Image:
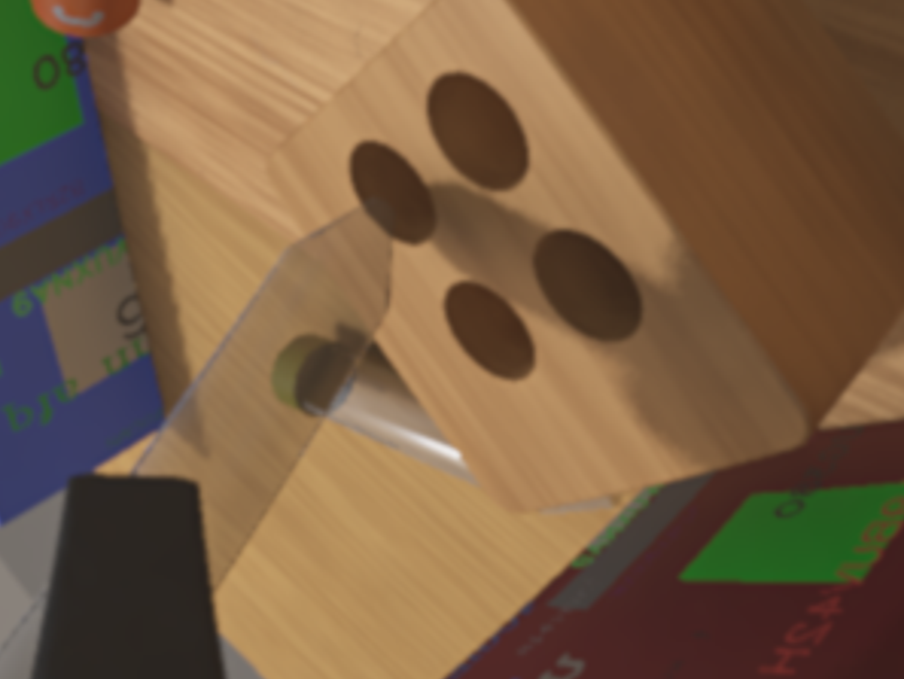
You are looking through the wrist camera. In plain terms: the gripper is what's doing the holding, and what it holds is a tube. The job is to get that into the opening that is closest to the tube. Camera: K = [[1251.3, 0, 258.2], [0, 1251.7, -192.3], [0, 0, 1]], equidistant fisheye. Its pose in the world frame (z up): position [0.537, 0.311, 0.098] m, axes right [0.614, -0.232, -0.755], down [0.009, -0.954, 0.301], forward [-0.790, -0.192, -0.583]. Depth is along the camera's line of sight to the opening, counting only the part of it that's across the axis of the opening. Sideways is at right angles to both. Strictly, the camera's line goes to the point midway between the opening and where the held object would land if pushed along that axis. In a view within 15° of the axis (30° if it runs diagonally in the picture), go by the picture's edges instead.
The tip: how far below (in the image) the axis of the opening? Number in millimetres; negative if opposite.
0.6

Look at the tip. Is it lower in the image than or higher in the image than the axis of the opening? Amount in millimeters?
Lower, 0.6 mm

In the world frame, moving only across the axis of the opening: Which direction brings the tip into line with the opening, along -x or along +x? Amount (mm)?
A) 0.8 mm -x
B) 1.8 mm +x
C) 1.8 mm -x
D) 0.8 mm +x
A

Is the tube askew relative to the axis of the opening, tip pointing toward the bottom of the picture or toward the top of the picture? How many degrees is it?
Up, 20°

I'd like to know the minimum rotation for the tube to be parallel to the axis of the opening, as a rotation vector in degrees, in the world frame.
[-12, -17, 0]

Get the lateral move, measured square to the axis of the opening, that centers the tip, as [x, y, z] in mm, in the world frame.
[-0.8, 0.2, 0.0]

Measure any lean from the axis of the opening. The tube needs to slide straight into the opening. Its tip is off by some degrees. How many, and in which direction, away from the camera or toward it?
6 degrees, away from the camera.

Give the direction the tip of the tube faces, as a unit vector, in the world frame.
[-0.29, 0.21, -0.93]
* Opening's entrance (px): (391, 193)
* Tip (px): (380, 208)
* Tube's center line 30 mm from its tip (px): (226, 450)
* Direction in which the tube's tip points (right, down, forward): [0.48, -0.49, 0.73]
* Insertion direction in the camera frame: [0.75, -0.30, 0.58]
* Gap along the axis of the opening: 2.3 mm
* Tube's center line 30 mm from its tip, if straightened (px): (131, 369)
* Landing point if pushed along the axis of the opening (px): (397, 197)
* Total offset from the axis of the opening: 0.8 mm
